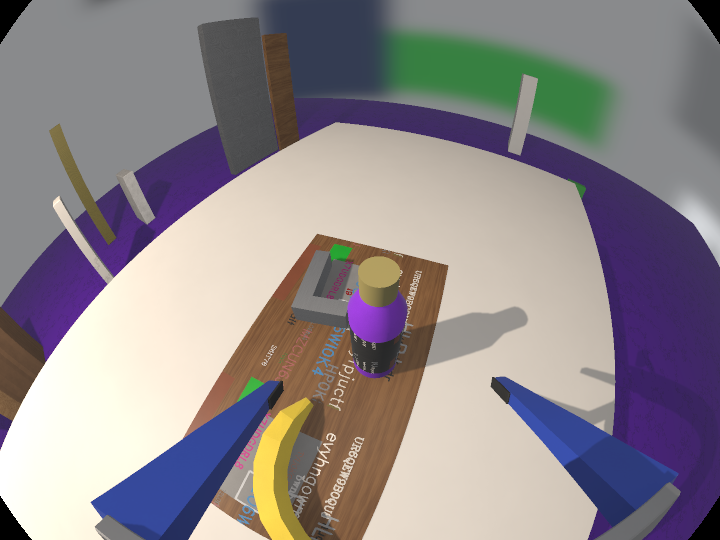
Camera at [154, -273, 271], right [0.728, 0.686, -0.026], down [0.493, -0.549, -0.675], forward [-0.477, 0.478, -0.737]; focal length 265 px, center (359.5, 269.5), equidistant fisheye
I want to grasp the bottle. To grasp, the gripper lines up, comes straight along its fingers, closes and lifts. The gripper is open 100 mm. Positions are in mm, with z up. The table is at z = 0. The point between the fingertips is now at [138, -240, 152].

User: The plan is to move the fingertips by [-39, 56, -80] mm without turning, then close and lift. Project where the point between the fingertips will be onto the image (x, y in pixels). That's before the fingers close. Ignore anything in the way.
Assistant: [390, 339]

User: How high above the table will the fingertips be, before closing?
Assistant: 72 mm

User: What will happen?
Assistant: It slips out as the fingers close.
